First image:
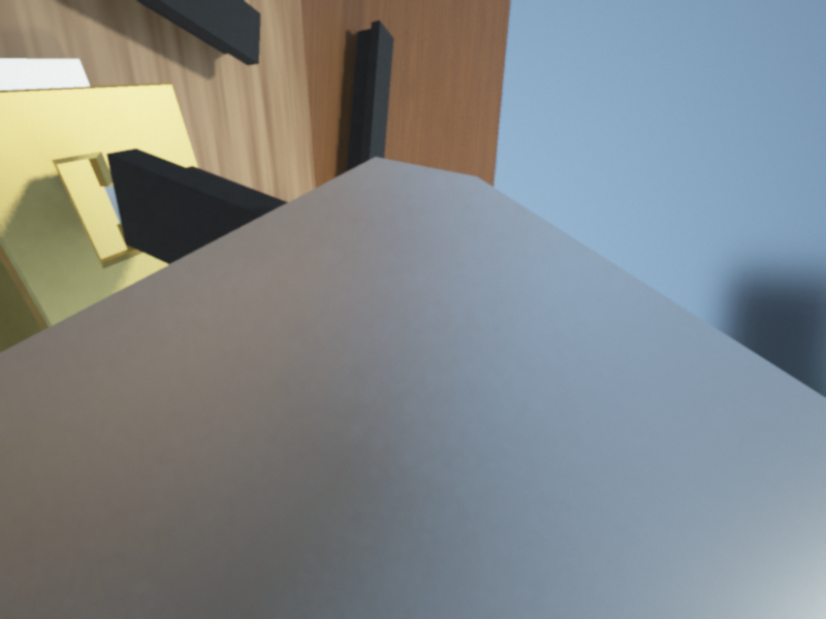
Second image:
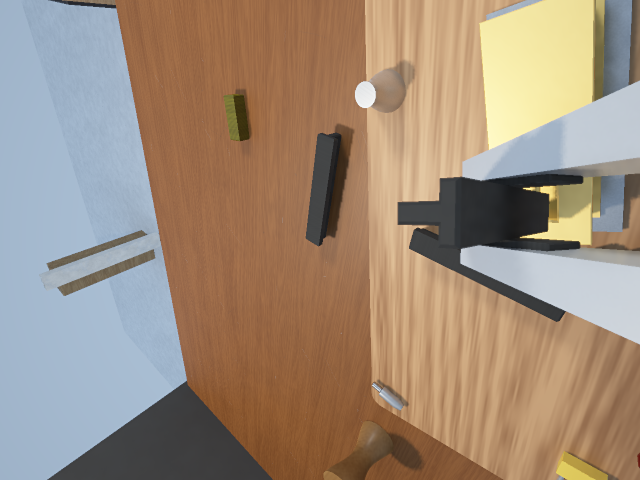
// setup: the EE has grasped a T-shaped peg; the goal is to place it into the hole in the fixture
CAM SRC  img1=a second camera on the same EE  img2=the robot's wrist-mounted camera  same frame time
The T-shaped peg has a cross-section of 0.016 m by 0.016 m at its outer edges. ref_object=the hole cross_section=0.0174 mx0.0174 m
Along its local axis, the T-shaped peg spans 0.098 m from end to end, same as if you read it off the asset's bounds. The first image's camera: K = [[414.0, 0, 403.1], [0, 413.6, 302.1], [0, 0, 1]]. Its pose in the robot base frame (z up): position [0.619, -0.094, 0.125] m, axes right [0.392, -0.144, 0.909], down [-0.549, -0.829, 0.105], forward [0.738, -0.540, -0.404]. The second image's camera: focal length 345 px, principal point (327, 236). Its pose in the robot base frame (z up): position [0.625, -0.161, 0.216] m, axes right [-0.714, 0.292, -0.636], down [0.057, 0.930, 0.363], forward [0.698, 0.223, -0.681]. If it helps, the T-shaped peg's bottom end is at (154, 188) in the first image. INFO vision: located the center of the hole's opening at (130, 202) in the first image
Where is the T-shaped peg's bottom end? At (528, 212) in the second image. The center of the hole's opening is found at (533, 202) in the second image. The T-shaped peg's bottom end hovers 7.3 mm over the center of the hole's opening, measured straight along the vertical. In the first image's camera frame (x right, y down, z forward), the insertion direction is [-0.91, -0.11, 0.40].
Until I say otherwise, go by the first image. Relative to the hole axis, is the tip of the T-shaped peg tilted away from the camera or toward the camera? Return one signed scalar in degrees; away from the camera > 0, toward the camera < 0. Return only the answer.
-5
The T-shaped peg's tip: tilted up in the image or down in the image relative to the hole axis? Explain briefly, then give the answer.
Tip at (154, 188)
10 mm back along its center line: (197, 206)
If it were straight, that would be at (193, 188)
The difference has a component of 18.1 px down in the image
At about 5.97 px/mm, that's 18.1 / 5.97 = 3.0 mm
Its back end leans asin(3.0 / 10) = 17° that way, so its tip points up in the image
Answer: Up
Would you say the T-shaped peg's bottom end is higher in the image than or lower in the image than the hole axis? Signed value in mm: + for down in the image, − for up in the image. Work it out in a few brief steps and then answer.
Tip at (154, 188), hole at (130, 202)
Gap along the axis ≈ 7.3 mm
Pushed straight in, it lands at (129, 188)
Its miss has a component of 14.3 px up in the image
Scale that way ≈ 5.52 px/mm
Offset = 14.3 / 5.52 = 2.6 mm
Answer: -2.6
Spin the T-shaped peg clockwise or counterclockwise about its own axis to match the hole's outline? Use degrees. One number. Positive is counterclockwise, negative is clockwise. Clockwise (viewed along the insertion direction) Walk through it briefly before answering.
Across its tip, its midline runs from (148, 149) to (160, 224)
Matched to the hole, that would run from (148, 149) to (160, 224)
So it's rolled about 0°
Answer: 0
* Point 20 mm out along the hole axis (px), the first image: (205, 203)
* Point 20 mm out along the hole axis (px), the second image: (522, 216)
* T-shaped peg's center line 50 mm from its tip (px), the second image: (491, 213)
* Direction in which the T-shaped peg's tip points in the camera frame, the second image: [0.68, -0.05, 0.74]
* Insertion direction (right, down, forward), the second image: [0.64, -0.36, 0.68]
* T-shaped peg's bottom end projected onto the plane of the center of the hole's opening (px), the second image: (532, 207)
